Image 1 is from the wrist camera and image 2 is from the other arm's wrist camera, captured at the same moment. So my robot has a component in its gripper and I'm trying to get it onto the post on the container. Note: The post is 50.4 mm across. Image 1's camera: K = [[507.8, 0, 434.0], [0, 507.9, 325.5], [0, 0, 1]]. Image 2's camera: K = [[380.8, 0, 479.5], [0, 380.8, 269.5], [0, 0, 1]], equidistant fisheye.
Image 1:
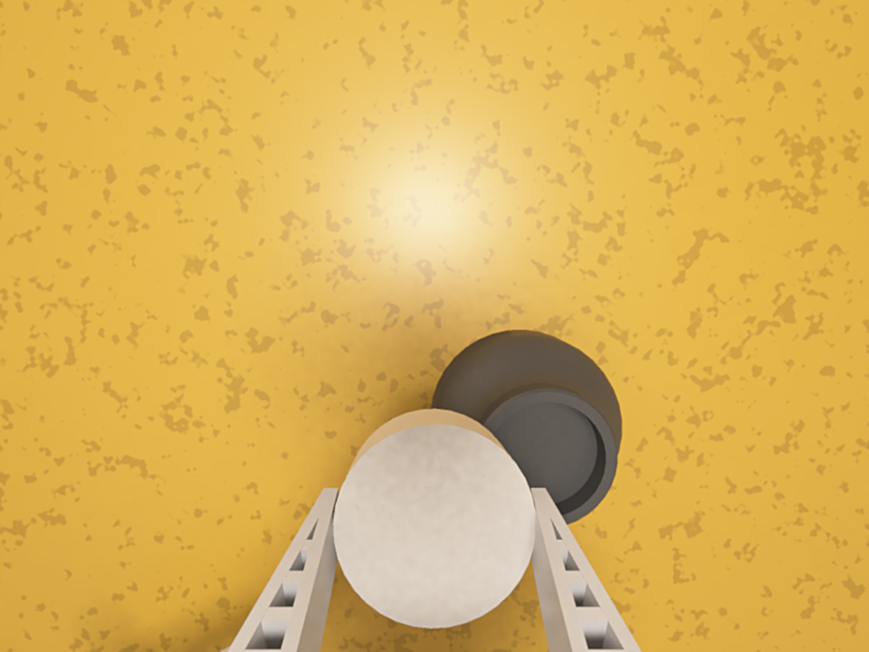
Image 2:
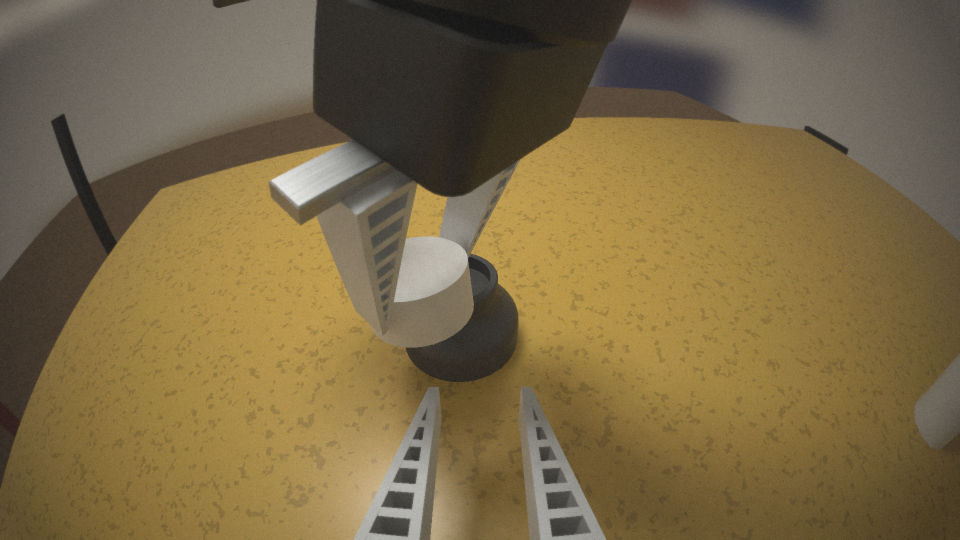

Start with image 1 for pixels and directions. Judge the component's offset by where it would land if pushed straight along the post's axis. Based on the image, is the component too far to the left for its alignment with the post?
Yes
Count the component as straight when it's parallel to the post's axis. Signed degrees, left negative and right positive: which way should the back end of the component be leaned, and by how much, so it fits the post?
-3°
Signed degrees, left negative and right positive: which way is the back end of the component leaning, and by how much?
+3°
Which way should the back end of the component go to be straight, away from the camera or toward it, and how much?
Away from the camera, 6 degrees.
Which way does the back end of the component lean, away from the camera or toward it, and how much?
Toward the camera, 6 degrees.
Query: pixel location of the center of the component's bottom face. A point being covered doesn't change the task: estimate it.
(431, 493)
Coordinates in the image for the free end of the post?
(546, 460)
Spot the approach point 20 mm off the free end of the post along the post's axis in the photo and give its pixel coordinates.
(562, 484)
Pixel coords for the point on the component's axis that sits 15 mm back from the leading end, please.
(433, 509)
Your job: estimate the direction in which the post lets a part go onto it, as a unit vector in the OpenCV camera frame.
[-0.02, -0.10, 0.99]
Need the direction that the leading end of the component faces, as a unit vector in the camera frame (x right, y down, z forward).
[-0.04, 0.01, 1.00]
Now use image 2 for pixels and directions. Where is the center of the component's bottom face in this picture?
(420, 309)
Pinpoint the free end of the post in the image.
(456, 276)
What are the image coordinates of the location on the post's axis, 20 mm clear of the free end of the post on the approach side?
(454, 249)
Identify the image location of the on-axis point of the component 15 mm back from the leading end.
(415, 286)
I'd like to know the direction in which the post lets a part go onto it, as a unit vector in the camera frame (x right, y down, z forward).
[0.01, 0.77, 0.63]
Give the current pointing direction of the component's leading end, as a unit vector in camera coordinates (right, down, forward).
[0.09, 0.82, 0.56]
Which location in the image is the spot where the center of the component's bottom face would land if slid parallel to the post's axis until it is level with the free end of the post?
(422, 320)
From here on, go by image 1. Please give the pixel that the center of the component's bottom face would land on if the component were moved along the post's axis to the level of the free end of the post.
(431, 482)
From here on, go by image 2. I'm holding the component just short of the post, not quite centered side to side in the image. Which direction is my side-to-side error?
Leftward.
